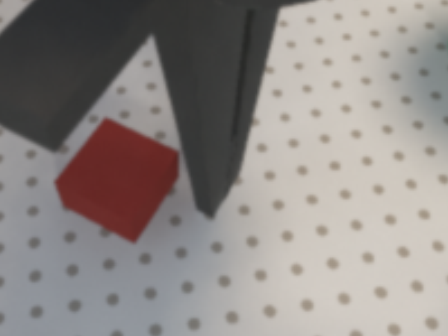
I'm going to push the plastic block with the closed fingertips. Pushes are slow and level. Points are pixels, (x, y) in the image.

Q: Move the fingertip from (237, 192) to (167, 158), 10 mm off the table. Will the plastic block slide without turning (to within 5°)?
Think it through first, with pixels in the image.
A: In the image, it goes mostly left.
The center of mass is at (119, 179). Projected to the push's height, it's at (118, 175).
The push's line passes above the center of mass.
Pushing left, above the center of mass, turns it counterclockwise.
Answer: No.
